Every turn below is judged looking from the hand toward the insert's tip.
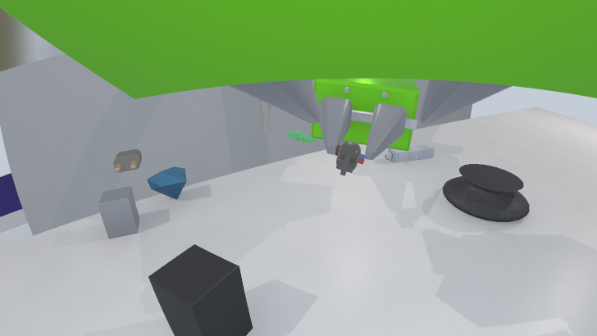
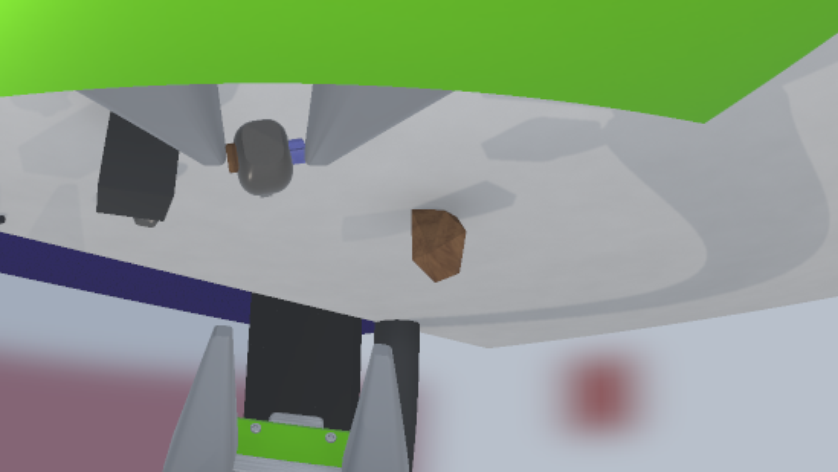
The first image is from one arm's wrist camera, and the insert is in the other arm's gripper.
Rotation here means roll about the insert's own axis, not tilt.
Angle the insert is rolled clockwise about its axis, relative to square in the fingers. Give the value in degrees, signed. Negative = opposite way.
-10
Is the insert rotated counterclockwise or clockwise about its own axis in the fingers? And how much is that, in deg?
10 degrees counterclockwise
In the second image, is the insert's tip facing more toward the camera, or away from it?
Away
